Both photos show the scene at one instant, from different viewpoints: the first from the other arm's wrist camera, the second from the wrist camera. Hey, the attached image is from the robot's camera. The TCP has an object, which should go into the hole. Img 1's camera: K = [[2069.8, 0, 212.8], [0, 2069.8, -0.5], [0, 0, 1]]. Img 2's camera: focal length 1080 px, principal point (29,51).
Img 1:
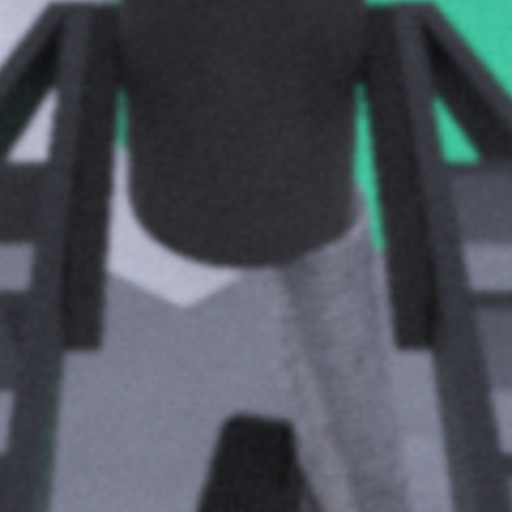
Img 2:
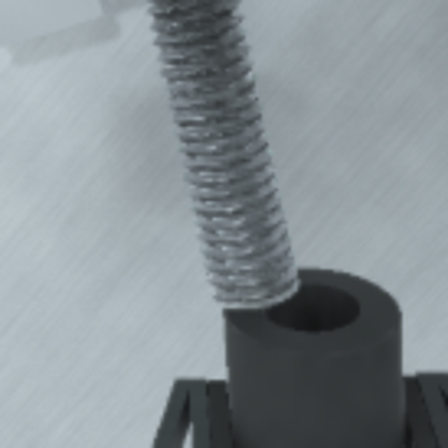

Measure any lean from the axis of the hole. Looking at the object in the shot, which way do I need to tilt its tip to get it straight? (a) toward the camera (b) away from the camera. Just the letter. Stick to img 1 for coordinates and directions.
b
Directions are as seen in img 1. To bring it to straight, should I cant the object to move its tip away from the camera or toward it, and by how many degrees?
Tip away from the camera, 5°
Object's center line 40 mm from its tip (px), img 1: (354,471)
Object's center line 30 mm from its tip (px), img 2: (198,29)
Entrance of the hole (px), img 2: (310,307)
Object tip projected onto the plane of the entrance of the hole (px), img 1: (310,188)
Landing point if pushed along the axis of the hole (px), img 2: (256,308)
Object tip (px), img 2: (255,291)
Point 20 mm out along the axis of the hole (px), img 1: (238,350)
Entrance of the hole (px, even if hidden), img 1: (240,189)
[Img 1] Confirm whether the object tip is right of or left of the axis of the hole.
Right
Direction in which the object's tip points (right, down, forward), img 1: [-0.14, -0.71, -0.69]
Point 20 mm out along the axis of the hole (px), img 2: (303,136)
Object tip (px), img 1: (309,206)
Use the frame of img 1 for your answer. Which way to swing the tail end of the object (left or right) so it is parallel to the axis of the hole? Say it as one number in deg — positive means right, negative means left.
-8
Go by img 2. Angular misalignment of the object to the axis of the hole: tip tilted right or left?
Right
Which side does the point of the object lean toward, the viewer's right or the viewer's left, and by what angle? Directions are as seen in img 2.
The viewer's right, 8°
